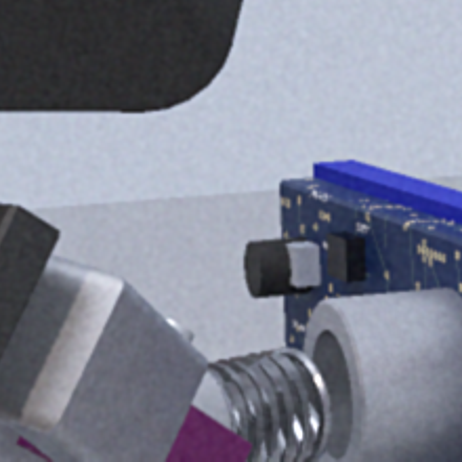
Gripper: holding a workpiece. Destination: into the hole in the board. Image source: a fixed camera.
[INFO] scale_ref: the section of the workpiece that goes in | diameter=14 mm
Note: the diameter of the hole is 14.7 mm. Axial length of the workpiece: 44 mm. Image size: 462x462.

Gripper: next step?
Tilt the workpiece's rear end 5° up in the image and 17° away from the camera, pivoting on its leading end. Shift the workpiece 1.0 mm up in the image and 0.7 mm away from the camera. Then slide it straight in.
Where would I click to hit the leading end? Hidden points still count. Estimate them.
[298, 406]
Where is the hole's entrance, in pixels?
[331, 394]
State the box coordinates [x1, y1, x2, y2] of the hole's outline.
[311, 329, 352, 459]
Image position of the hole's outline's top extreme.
[325, 329]
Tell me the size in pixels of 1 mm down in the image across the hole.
8.9
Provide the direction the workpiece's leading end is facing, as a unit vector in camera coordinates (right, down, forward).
[0.78, -0.08, 0.62]
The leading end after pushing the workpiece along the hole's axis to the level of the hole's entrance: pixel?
[334, 402]
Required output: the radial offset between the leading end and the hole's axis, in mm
1.2 mm
